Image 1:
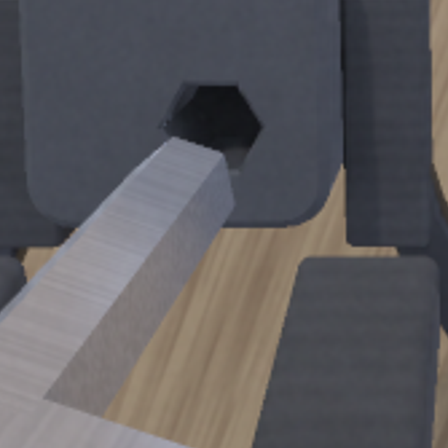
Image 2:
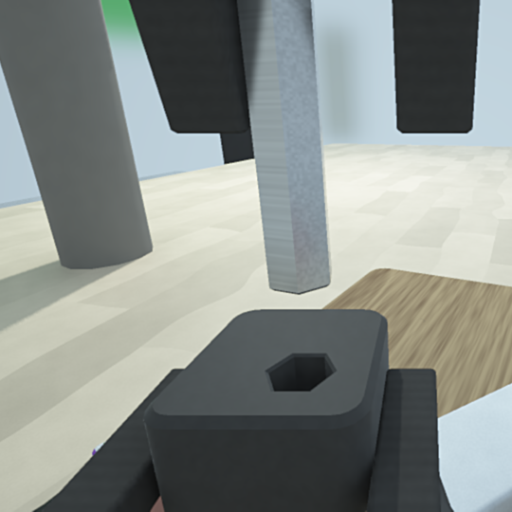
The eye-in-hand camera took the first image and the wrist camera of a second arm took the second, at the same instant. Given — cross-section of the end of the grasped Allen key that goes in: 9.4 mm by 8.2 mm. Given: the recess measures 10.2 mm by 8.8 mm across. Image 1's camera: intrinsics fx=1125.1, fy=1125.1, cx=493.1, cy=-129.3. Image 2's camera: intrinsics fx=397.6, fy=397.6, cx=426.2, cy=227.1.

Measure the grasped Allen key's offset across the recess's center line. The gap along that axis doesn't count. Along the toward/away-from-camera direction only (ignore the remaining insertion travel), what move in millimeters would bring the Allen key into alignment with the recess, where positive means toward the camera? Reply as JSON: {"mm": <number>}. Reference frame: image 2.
{"mm": -1}

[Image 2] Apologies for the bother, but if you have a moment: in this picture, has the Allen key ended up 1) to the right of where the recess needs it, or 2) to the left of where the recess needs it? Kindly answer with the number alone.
1

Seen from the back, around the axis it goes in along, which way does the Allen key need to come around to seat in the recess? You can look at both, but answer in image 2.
Counterclockwise

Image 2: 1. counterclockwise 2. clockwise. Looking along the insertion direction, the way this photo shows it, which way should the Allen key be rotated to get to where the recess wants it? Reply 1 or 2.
1

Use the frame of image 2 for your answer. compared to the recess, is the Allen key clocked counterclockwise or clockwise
clockwise
